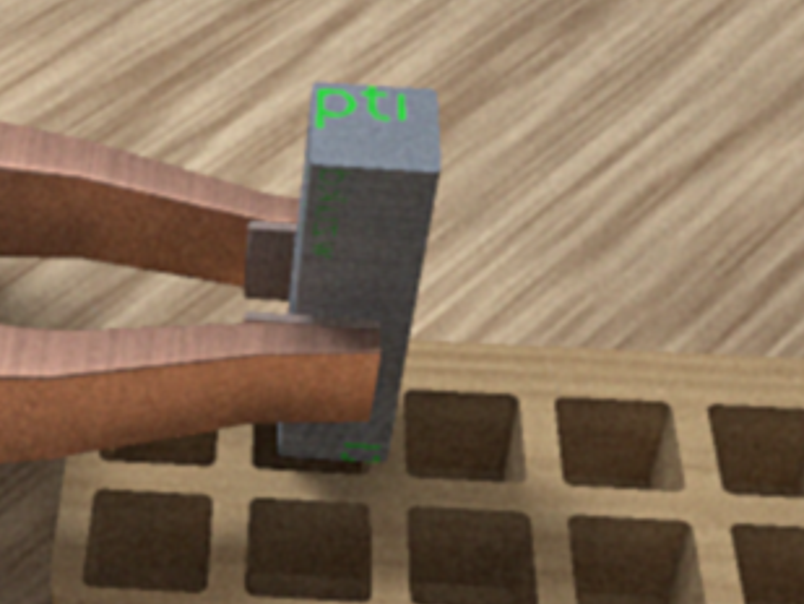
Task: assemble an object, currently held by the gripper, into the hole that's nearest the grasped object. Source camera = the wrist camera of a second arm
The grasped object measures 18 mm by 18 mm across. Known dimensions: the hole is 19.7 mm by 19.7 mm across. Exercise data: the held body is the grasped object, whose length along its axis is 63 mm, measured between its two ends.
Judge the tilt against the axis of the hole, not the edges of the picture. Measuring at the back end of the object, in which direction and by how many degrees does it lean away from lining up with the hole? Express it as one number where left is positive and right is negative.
-2°
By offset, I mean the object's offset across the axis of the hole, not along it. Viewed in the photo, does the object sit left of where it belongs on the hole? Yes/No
No
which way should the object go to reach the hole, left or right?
left
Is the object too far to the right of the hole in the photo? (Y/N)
Y
